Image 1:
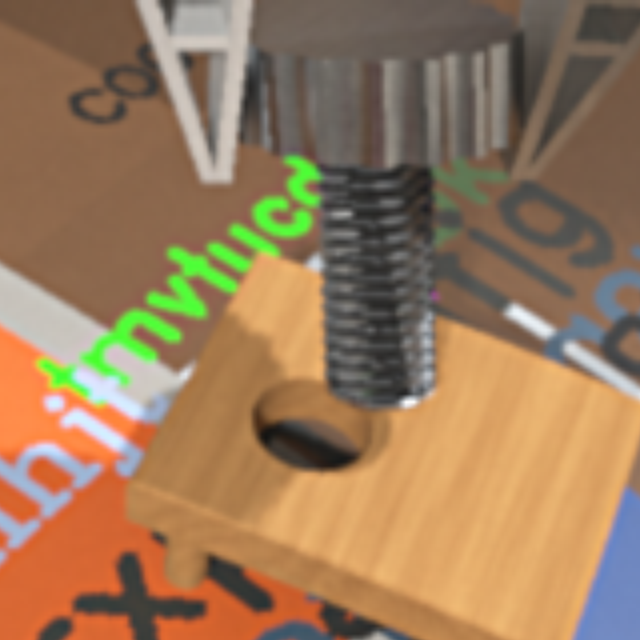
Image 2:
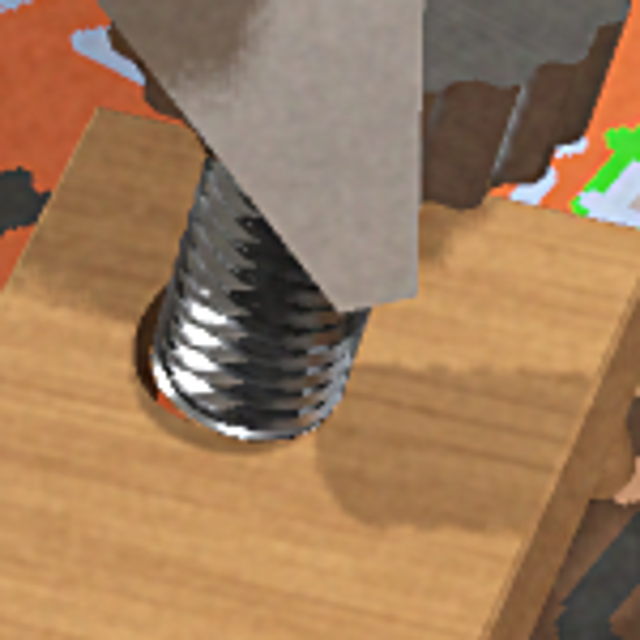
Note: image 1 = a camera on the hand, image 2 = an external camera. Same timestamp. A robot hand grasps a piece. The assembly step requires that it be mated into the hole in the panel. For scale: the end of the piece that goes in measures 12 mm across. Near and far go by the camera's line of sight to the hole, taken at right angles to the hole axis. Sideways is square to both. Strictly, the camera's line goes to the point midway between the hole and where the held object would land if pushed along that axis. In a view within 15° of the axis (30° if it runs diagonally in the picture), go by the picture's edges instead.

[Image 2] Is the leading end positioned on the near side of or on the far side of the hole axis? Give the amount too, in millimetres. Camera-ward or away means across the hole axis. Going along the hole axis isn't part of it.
near side, 6.7 mm

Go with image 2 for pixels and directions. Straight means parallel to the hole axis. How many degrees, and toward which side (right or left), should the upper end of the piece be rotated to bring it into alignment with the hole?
23.1° to the left

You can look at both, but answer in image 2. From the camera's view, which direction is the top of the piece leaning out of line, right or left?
Right

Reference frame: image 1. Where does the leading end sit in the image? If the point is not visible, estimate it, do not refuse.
(379, 387)

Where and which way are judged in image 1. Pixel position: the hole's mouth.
(312, 424)

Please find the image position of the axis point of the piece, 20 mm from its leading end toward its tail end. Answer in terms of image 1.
(376, 211)

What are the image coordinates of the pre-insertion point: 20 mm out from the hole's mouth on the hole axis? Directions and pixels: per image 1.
(335, 297)

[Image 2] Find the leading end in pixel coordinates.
(245, 373)

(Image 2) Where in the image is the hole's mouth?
(240, 339)

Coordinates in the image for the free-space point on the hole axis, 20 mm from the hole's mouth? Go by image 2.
(177, 144)

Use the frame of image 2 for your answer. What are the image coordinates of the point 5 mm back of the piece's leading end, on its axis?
(263, 318)

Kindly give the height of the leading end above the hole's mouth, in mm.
5.4 mm

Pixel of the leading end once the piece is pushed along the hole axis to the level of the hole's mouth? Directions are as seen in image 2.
(262, 424)

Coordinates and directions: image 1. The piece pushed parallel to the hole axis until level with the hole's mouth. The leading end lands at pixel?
(372, 419)
